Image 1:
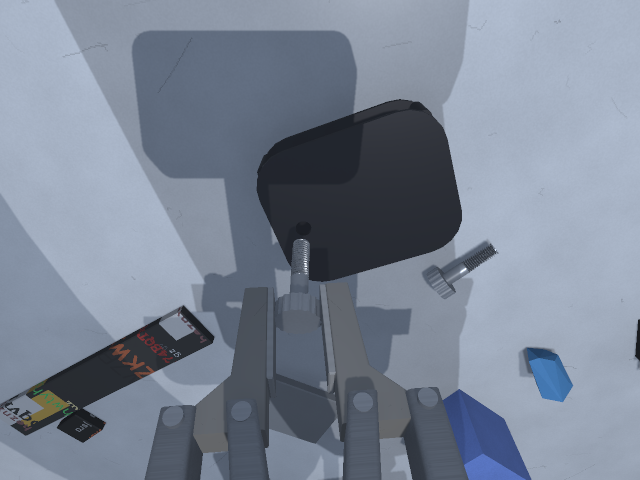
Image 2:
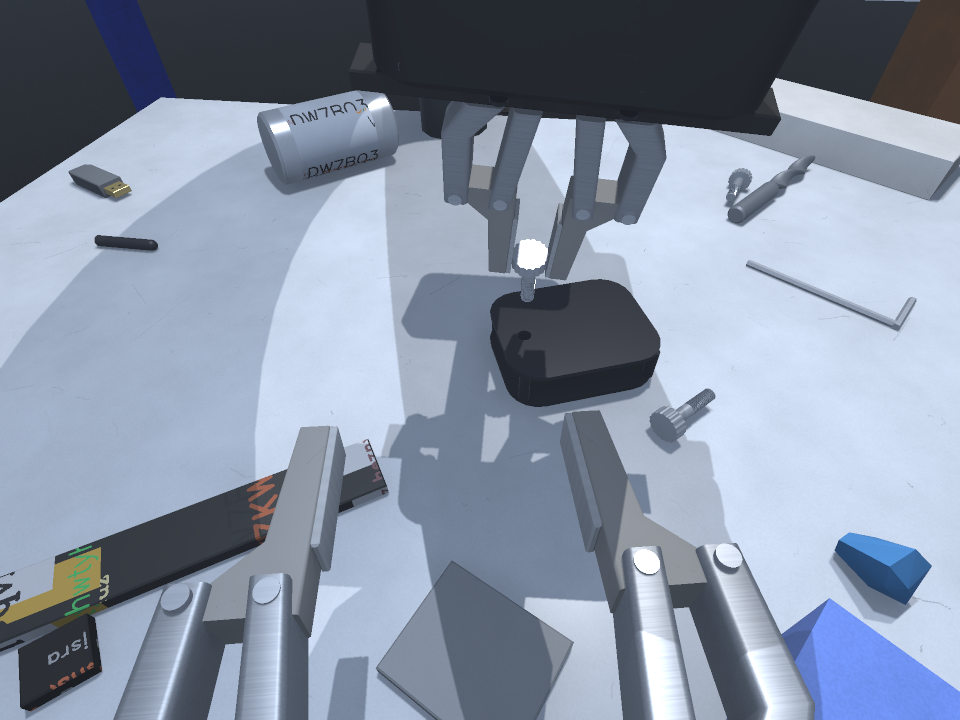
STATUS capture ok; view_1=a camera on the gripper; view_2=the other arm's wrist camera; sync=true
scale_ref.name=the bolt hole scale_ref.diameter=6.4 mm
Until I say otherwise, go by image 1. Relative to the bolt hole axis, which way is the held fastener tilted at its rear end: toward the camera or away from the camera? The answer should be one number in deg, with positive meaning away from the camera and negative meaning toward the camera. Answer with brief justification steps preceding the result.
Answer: Tip at [301, 243]
30 mm back along its center line: [297, 319]
If it were straight, that would be at [296, 296]
The difference has a component of 25.9 px away from the camera
At about 2.7 px/mm, that's 25.9 / 2.7 = 9.6 mm
Its rear end leans asin(9.6 / 30) = 19° that way, so its tip points toward the camera
Answer: 19
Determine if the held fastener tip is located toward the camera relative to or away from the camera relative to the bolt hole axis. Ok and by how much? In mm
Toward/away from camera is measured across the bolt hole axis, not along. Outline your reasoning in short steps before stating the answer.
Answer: Image 1: tip at [301, 243], bolt hole at [303, 228]
Image 2: tip at [527, 296], bolt hole at [524, 335]
Let g be the gap along the axis, d the offset away from image 1's camera, and s the offset to the right in image 1
s ≈ -0.3 mm
In image 1 it looks 5.4 mm out along the axis: 0.47 g + 0.88 d = 5.4
In image 2 it looks 17.0 mm out along the axis: 0.72 g - 0.69 d - 0.06 s = 17.0
Solving: g = 19.5 mm, d = -4.3 mm
Answer: toward, 4.3 mm
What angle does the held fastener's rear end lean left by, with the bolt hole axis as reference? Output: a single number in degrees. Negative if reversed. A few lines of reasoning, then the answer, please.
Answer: Tip at [301, 243]
30 mm back along its center line: [297, 319]
If it were straight, that would be at [296, 296]
The difference has a component of 2.7 px right
At about 3.44 px/mm, that's 2.7 / 3.44 = 0.8 mm
Its rear end leans asin(0.8 / 30) = 2° that way, so its tip points left
Answer: -2
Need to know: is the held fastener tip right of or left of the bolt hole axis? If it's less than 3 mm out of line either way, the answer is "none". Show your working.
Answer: Tip at [301, 243], bolt hole at [303, 228]
Gap along the axis ≈ 19.5 mm
Pushed straight in, it lands at [303, 218]
Its miss has a component of 0.9 px left
Scale that way ≈ 2.55 px/mm
Offset = 0.9 / 2.55 = 0.4 mm
Answer: none
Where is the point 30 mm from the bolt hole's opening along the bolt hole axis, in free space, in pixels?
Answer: [300, 270]
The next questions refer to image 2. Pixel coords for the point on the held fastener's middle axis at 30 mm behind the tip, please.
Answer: [529, 255]
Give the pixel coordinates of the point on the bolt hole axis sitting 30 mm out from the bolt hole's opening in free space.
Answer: [528, 283]
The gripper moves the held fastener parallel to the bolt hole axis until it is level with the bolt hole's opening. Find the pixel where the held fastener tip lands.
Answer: [524, 329]
